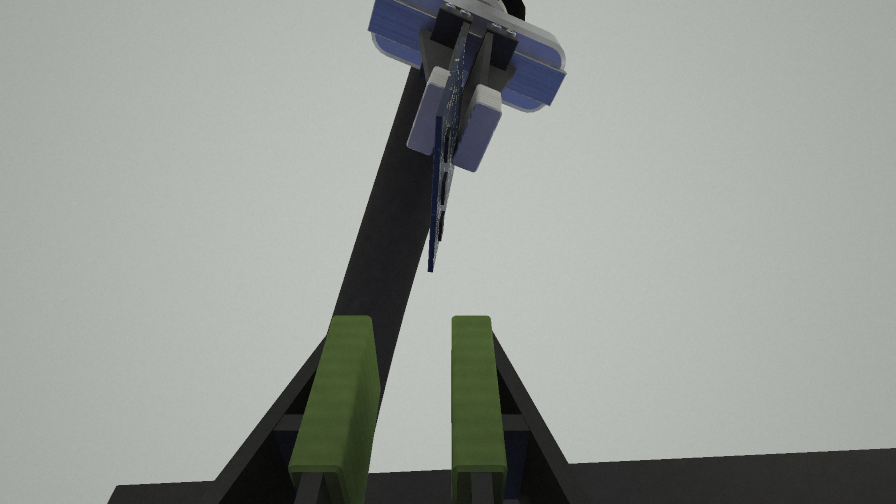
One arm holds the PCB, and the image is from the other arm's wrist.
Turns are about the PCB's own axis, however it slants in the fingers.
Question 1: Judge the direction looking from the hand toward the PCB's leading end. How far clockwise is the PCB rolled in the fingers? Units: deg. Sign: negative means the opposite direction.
16.1
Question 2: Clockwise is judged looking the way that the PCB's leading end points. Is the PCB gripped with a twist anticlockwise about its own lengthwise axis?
no
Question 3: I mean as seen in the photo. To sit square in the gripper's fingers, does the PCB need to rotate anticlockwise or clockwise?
clockwise
